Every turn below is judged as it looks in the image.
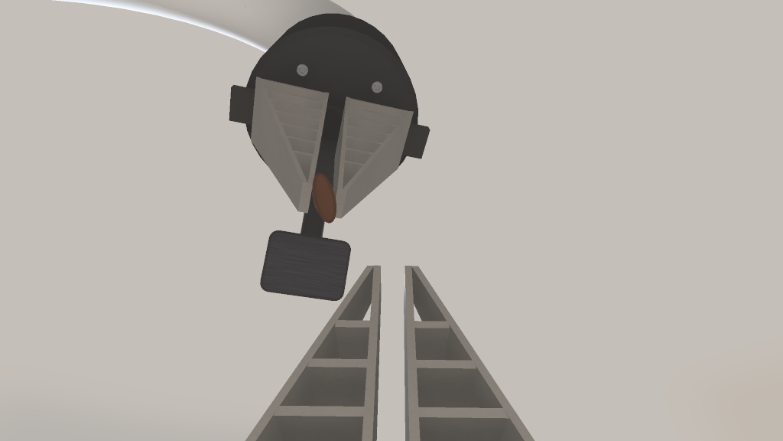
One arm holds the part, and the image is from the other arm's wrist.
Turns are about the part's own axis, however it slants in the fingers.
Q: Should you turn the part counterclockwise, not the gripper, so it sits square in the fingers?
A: no
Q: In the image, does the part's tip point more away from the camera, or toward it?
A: toward
